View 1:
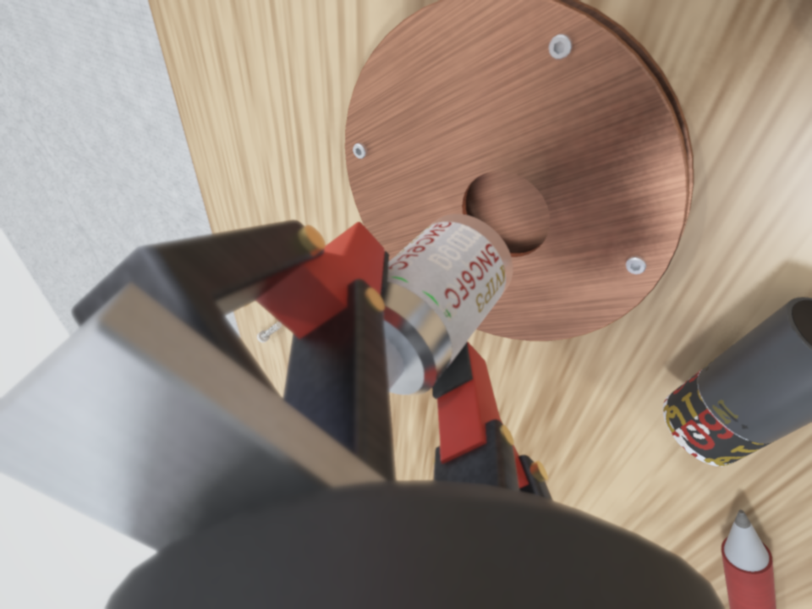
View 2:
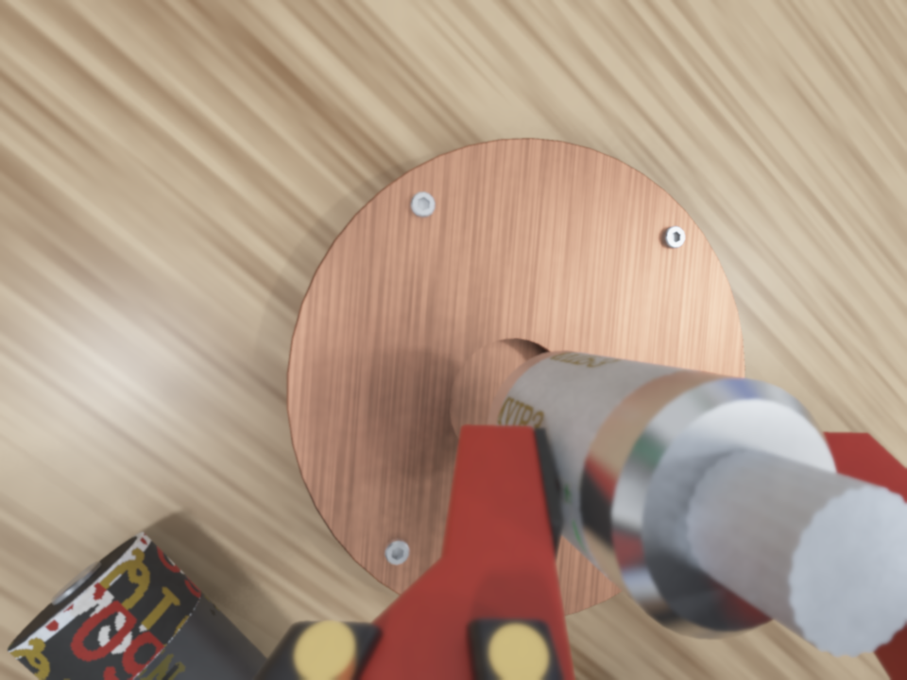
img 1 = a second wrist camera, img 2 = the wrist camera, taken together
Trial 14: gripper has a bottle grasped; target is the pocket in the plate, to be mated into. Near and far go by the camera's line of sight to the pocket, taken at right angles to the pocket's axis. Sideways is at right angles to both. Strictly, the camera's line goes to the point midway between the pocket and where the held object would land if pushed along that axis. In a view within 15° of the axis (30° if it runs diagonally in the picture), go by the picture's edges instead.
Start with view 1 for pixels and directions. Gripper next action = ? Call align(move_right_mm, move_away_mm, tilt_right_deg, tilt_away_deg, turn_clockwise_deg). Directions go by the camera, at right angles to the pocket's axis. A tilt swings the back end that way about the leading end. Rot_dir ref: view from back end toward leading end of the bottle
align(-0.5, -0.2, 0, 0, 0)
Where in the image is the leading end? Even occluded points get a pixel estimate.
(469, 255)
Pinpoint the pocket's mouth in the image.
(503, 216)
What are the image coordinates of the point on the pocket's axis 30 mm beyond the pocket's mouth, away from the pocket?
(459, 263)
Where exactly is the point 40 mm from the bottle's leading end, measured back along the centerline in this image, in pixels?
(391, 340)
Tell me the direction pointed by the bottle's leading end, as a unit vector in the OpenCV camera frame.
[0.54, -0.56, 0.63]
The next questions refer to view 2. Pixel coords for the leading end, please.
(556, 425)
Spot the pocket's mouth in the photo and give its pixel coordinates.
(512, 403)
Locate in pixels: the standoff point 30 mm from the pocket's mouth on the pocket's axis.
(572, 431)
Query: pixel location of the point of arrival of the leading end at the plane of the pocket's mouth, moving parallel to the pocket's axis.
(510, 403)
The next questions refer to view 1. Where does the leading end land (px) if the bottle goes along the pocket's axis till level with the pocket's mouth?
(504, 217)
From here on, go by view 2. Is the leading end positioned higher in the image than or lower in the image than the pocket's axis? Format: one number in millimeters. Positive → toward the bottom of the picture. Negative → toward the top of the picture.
0.2
